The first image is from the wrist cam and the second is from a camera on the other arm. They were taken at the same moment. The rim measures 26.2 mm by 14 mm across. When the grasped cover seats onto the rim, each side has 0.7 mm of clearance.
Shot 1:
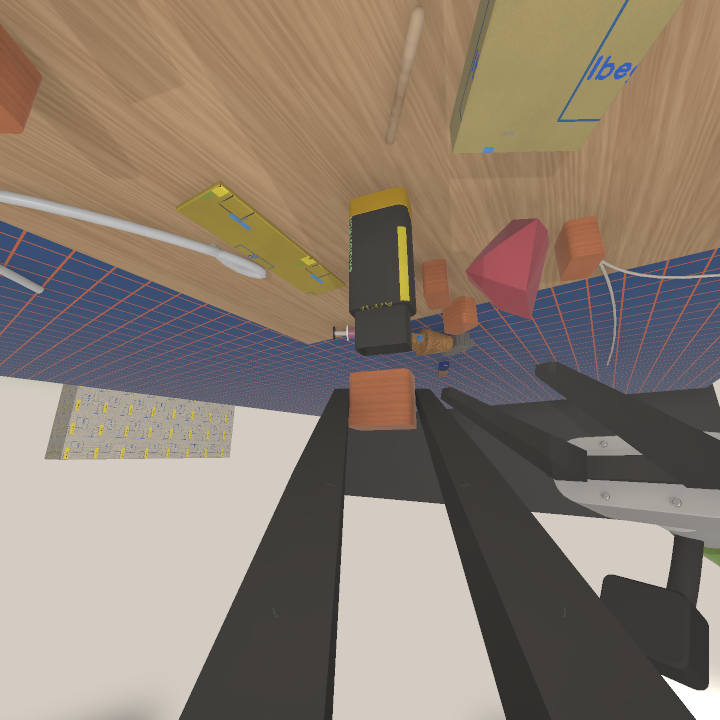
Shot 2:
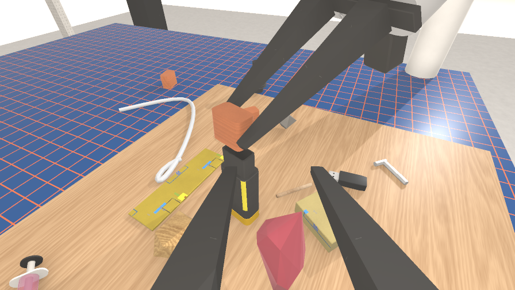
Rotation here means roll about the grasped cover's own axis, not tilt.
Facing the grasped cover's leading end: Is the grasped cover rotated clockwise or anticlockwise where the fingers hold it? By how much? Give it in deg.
clockwise, 19°
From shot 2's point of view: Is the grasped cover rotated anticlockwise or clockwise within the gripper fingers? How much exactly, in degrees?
anticlockwise, 19°
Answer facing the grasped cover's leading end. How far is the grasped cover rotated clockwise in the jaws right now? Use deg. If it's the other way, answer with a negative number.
19
